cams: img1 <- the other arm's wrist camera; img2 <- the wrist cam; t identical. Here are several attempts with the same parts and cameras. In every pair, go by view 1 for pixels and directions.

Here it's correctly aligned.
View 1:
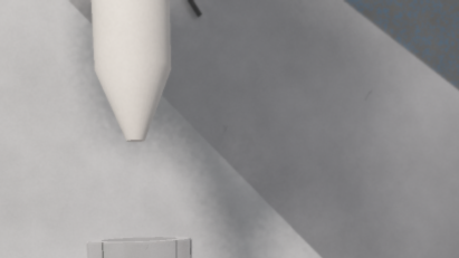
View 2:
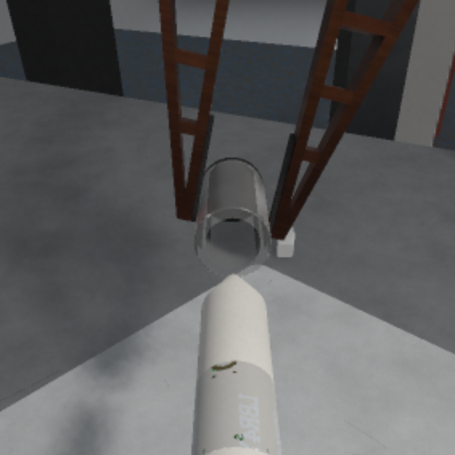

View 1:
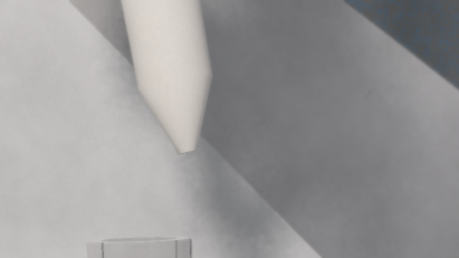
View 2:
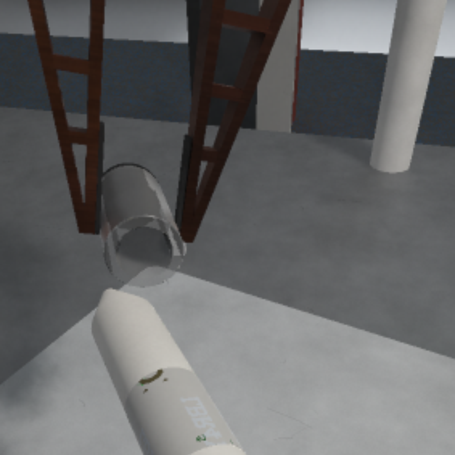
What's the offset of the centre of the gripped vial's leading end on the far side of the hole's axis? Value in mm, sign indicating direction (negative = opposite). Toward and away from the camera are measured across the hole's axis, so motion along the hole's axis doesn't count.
+3.5
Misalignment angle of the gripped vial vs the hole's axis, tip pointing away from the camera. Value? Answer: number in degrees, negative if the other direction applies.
+3.2

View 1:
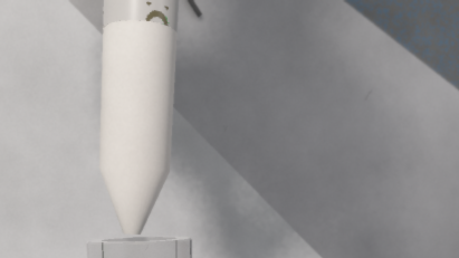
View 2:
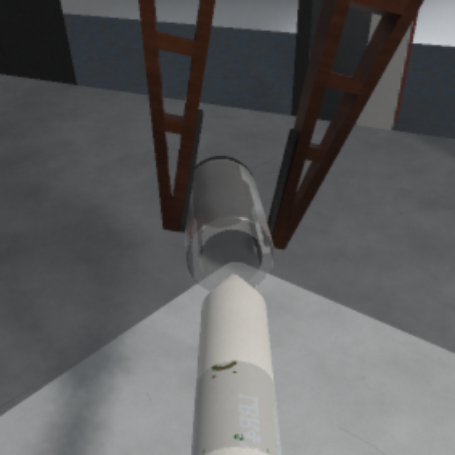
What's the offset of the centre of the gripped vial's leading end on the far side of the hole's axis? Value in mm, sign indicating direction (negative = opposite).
+6.2
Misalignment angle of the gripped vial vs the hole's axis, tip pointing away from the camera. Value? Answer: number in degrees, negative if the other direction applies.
+0.5

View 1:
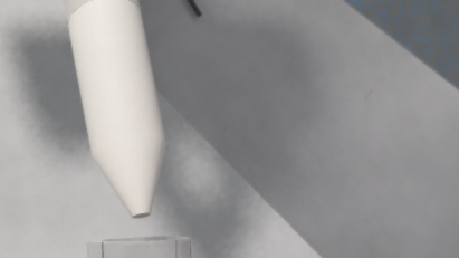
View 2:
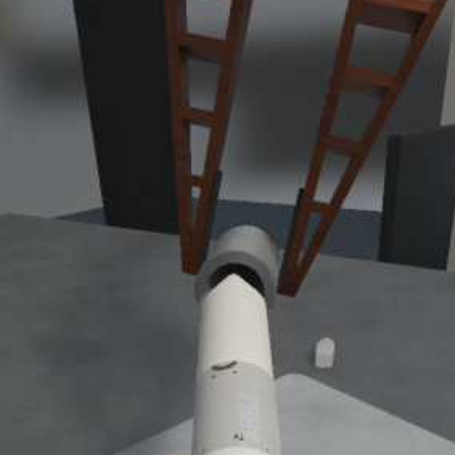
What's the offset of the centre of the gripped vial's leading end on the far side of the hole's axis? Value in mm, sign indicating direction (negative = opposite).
-4.8
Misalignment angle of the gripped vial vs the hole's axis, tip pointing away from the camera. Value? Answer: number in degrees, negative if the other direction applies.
-14.3
